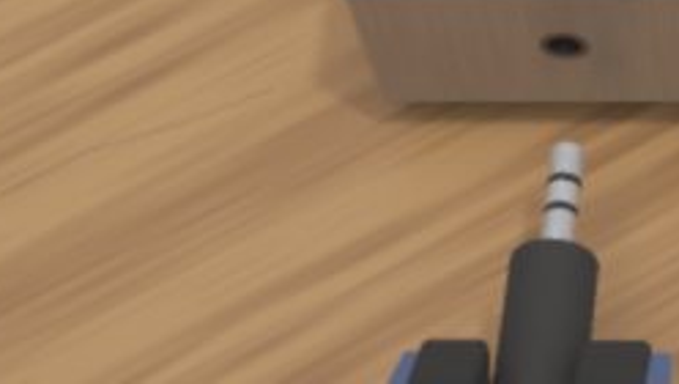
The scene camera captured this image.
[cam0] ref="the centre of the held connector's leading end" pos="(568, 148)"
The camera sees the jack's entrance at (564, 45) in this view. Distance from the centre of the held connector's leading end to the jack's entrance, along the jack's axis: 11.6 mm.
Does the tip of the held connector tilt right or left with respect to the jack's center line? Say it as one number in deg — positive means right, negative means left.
1

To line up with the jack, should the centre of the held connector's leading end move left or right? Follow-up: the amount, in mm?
left, 1.5 mm

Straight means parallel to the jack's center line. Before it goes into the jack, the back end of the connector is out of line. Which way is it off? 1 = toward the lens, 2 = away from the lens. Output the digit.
1

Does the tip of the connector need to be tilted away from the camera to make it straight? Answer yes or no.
no
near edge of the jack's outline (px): (565, 36)
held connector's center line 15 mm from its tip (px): (553, 272)
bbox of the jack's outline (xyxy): [546, 36, 582, 54]
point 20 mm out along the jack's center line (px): (547, 217)
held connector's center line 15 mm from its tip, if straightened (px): (555, 283)
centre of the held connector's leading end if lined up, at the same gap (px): (554, 143)
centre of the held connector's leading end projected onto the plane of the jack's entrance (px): (578, 51)
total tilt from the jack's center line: 8 deg
